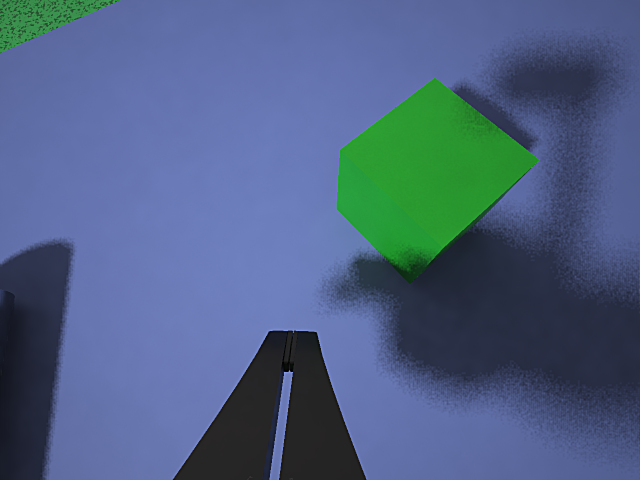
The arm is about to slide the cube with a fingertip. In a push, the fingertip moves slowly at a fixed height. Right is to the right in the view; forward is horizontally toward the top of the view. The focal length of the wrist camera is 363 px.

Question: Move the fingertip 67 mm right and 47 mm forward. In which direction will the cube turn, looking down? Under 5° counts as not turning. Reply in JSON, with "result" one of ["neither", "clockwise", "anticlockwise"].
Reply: {"result": "anticlockwise"}

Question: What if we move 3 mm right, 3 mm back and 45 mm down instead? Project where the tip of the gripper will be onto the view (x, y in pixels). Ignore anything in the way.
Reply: [308, 350]

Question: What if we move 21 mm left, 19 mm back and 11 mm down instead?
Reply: [234, 393]
